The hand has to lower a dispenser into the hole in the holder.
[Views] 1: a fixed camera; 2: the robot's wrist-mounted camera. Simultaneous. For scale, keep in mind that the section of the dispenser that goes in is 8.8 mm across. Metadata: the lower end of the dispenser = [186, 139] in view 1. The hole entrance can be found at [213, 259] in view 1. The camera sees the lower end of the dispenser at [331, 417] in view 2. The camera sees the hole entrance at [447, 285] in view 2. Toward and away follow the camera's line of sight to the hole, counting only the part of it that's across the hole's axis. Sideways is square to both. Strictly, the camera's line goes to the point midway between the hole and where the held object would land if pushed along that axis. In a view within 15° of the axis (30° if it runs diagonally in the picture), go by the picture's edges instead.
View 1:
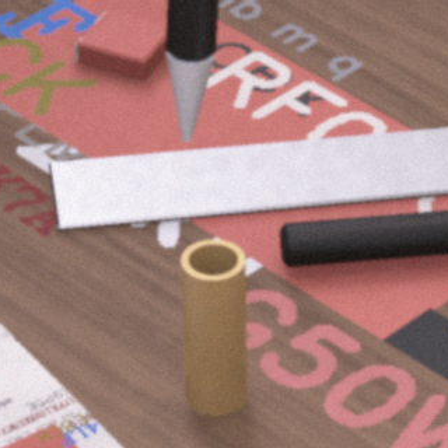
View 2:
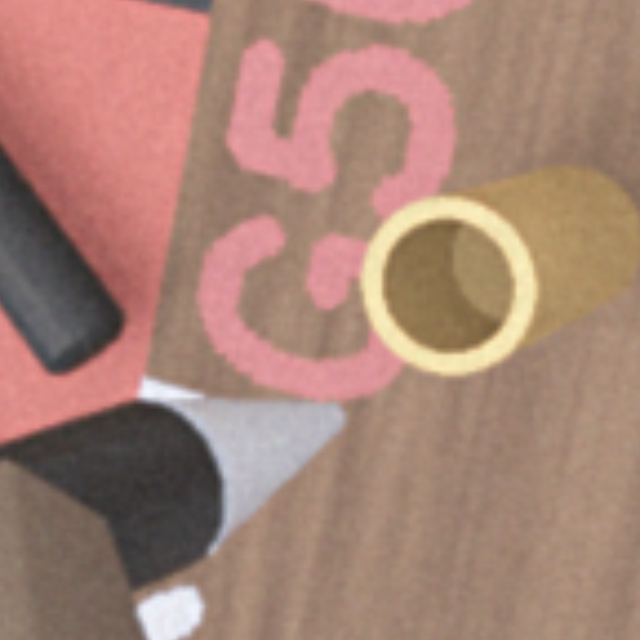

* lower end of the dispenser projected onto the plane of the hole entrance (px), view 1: [189, 255]
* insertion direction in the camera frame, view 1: [-0.01, 0.76, 0.65]
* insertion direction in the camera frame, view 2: [0.50, -0.07, 0.86]
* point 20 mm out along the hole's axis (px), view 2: [349, 323]
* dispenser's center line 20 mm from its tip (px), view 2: [127, 495]
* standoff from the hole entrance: 27 mm
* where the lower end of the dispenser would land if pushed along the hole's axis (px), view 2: [464, 351]
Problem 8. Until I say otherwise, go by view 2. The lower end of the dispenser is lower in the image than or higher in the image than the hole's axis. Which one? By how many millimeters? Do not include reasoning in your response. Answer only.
lower, 5 mm
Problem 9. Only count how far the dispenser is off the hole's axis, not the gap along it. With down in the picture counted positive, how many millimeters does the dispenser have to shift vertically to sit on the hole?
-5 mm
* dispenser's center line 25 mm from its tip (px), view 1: [192, 12]
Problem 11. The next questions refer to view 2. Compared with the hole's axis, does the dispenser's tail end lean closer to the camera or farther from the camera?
farther
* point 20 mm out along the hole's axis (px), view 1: [211, 173]
